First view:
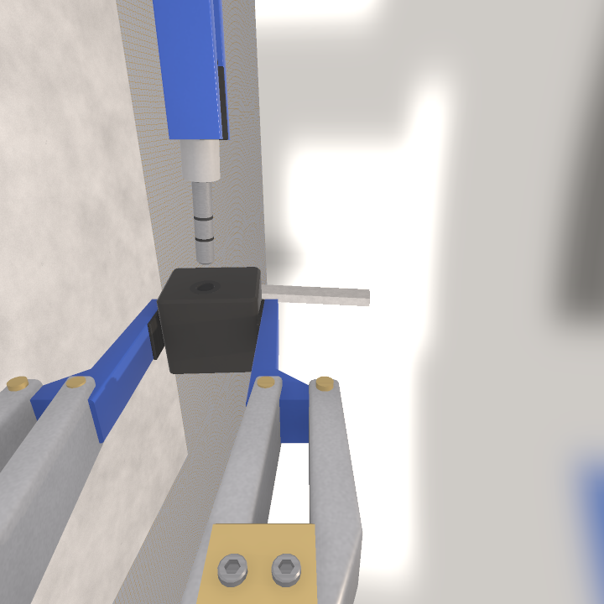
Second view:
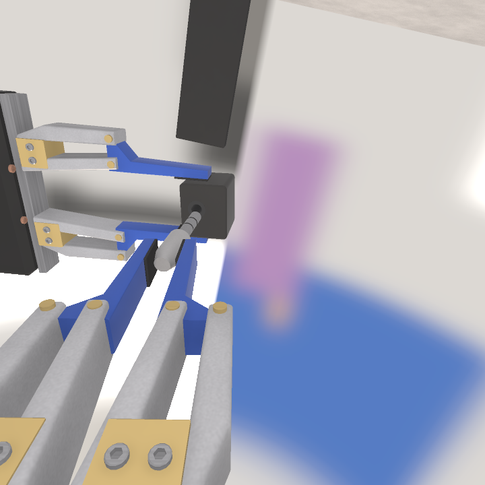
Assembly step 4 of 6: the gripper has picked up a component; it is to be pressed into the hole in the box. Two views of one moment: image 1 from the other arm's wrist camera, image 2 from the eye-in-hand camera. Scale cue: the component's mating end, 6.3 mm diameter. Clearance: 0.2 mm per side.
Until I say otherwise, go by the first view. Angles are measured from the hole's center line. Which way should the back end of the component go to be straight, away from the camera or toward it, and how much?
Away from the camera, 2.5 degrees.

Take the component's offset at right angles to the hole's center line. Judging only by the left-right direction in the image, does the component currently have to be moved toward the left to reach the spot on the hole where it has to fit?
Yes

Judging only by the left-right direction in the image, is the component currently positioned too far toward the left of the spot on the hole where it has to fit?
No

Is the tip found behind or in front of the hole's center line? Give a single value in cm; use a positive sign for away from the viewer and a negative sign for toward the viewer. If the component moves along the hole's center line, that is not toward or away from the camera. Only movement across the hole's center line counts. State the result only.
0.2

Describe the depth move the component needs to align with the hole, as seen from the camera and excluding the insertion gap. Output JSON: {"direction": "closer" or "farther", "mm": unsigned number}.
{"direction": "closer", "mm": 2}
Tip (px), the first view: (205, 262)
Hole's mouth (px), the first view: (205, 287)
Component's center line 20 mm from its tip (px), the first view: (202, 207)
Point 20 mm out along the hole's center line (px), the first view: (199, 234)
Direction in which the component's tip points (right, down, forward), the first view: [-0.07, 0.86, 0.51]
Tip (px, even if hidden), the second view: (196, 215)
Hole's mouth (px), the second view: (196, 209)
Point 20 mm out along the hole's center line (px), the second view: (187, 221)
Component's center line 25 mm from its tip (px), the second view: (182, 234)
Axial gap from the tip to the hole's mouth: 0.9 cm
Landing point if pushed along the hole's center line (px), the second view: (200, 210)
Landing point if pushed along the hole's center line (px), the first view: (208, 284)
